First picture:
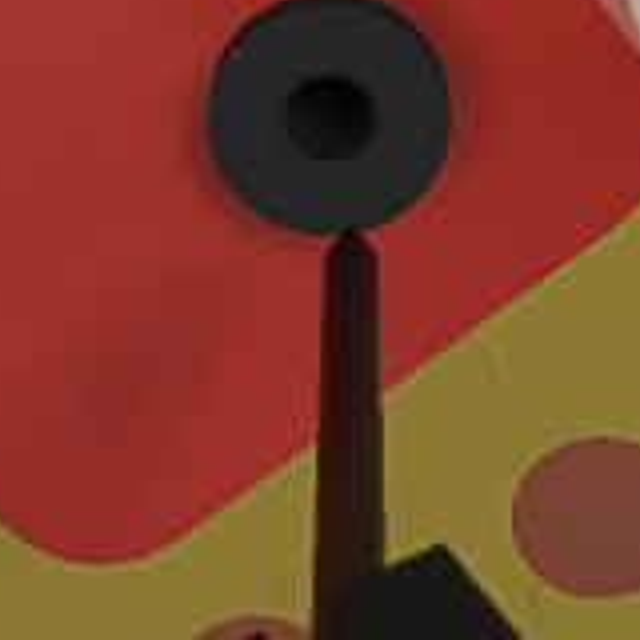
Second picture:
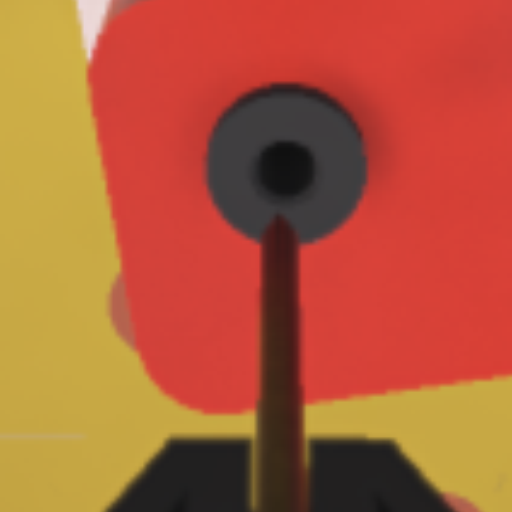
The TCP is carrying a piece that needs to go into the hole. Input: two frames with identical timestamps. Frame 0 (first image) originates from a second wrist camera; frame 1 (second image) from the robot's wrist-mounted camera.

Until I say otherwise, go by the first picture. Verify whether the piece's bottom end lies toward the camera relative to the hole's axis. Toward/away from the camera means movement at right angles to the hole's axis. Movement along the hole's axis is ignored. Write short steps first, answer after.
The first picture: tip at (351, 228), hole at (329, 122)
The second picture: tip at (279, 215), hole at (286, 171)
Let g be the gap along the axis, d the offset away from the first picture's camera, and s the offset to the right in the first picture
s ≈ 1.3 mm
In the first picture it looks 5.5 mm out along the axis: 0.37 g + 0.93 d - 0.01 s = 5.5
In the second picture it looks 3.3 mm out along the axis: 0.4 g - 0.78 d - 0.47 s = 3.3
Solving: g = 12.0 mm, d = 1.1 mm
Answer: No
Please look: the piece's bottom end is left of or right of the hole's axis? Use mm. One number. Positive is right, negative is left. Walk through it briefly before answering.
Tip at (351, 228), hole at (329, 122)
Gap along the axis ≈ 11.9 mm
Pushed straight in, it lands at (352, 141)
Its miss has a component of 23.1 px right
Scale that way ≈ 17.36 px/mm
Offset = 23.1 / 17.36 = 1.3 mm
Answer: 1.3
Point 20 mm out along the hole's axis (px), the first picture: (324, 277)
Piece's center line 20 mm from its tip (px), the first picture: (350, 420)
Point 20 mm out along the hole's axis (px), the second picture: (287, 284)
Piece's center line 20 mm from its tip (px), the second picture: (280, 348)
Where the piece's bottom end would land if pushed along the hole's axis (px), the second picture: (279, 154)
